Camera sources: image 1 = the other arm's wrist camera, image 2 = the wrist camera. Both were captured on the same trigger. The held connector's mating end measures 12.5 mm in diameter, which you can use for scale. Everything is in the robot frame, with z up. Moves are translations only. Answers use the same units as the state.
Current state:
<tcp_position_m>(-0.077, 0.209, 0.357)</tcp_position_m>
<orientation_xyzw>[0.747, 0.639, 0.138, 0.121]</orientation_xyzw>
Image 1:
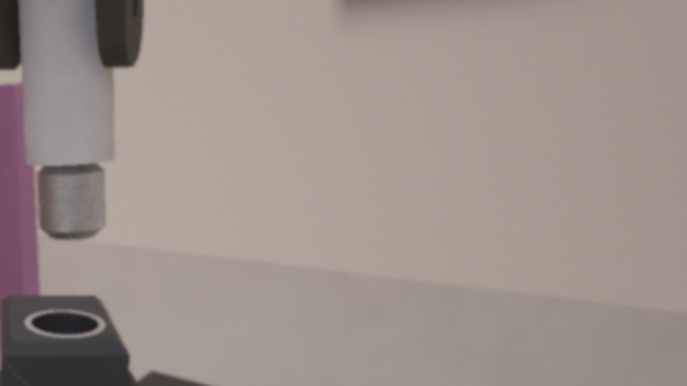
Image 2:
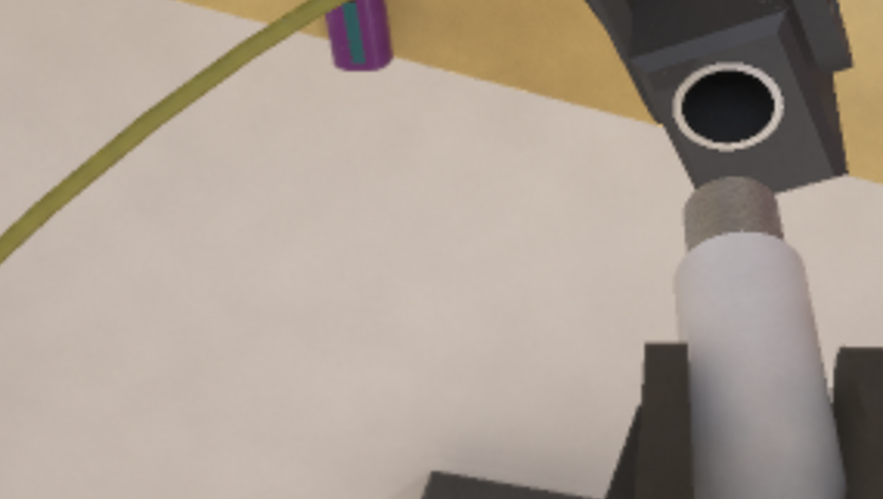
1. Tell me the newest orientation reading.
[0.747, 0.639, 0.138, 0.121]
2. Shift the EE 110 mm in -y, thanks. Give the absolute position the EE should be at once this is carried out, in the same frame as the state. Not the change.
(-0.077, 0.099, 0.357)
